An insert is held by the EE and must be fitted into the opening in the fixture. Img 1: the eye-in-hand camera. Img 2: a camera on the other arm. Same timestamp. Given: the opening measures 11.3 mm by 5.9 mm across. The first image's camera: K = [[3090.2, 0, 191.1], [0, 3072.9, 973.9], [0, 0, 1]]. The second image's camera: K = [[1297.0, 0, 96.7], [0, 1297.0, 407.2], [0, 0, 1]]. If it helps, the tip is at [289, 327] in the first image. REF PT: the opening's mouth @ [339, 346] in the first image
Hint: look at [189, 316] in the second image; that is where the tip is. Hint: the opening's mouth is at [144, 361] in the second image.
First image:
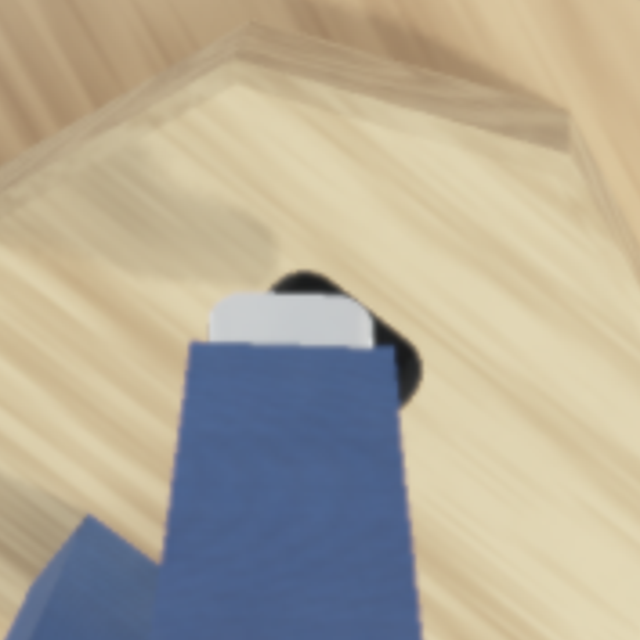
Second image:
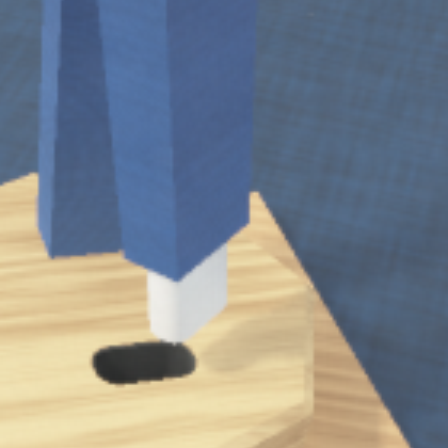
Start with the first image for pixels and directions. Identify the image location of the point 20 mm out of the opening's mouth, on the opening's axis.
[316, 445]
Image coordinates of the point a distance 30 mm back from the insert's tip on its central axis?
[286, 555]
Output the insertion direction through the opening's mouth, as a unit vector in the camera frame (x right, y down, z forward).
[0.11, -0.48, 0.87]
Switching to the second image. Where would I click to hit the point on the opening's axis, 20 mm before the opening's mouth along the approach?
[164, 215]
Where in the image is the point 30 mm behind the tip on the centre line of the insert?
[181, 63]
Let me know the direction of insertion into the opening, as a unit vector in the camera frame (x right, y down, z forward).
[-0.08, 0.71, 0.70]
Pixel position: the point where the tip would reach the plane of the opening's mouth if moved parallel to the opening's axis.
[181, 362]
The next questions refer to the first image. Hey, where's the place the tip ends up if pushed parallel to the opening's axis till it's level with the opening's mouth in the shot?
[298, 297]
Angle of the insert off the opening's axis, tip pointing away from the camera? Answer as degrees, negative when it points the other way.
-6
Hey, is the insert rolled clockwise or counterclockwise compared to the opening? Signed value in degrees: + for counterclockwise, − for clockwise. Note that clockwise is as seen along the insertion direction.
35
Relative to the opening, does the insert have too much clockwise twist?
No.
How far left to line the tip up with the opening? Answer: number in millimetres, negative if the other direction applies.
-3.4
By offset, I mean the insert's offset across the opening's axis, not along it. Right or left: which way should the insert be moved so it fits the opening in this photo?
right
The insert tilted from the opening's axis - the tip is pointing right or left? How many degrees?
left, 6°
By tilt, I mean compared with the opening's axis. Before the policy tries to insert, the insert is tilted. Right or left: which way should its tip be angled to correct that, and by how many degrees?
Right, 6 degrees
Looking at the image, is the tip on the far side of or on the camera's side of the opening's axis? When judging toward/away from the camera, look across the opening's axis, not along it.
camera's side
